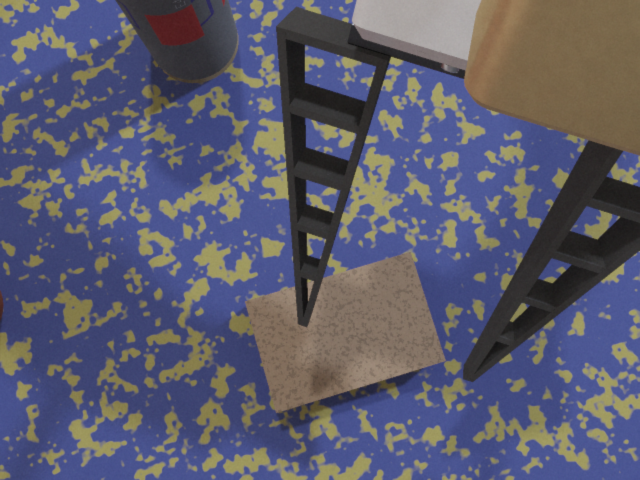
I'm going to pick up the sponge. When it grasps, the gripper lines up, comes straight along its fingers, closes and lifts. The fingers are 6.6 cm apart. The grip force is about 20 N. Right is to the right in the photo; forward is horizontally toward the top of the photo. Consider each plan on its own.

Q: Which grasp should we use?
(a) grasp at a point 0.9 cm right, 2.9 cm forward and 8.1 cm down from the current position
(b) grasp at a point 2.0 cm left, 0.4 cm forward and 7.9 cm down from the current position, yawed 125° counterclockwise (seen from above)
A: (b)

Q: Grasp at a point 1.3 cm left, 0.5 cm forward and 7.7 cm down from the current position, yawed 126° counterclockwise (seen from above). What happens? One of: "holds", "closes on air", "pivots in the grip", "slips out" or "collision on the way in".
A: holds

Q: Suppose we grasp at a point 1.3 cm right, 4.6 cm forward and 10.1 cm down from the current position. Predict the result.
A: A finger hits the table on the way in.
